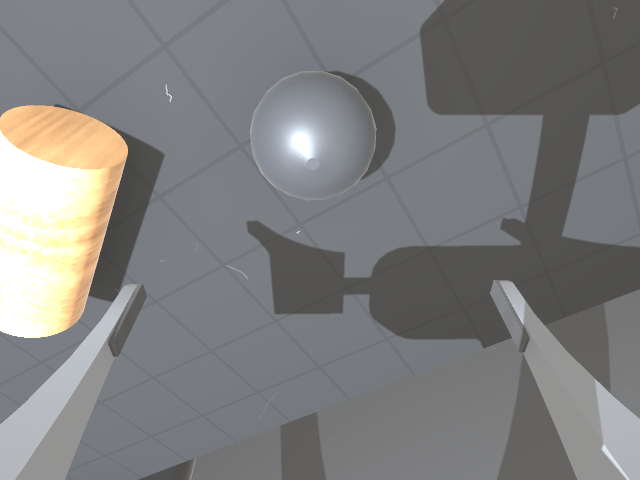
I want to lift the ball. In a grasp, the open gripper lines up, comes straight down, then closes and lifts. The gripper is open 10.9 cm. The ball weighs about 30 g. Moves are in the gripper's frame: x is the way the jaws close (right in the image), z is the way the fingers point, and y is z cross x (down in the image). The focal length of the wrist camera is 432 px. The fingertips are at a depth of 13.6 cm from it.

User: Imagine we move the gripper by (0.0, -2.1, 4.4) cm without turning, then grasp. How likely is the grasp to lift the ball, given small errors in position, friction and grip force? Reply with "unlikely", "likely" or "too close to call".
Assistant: too close to call

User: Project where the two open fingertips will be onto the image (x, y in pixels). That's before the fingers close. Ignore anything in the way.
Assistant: (170, 167) and (462, 165)

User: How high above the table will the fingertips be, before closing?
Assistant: 2.7 cm

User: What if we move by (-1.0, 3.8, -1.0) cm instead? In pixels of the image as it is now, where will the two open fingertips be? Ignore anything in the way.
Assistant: (130, 393) and (447, 390)

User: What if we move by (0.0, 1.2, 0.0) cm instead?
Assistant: (153, 316) and (483, 313)

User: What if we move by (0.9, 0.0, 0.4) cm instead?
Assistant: (177, 280) and (515, 277)

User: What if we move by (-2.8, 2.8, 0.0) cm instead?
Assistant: (82, 350) and (393, 347)

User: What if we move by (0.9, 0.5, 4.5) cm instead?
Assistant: (205, 225) and (473, 223)

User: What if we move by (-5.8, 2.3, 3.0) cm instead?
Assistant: (38, 285) and (309, 282)

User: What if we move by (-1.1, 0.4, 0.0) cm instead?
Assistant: (115, 300) and (455, 296)

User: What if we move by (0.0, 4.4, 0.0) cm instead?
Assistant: (172, 379) and (465, 376)
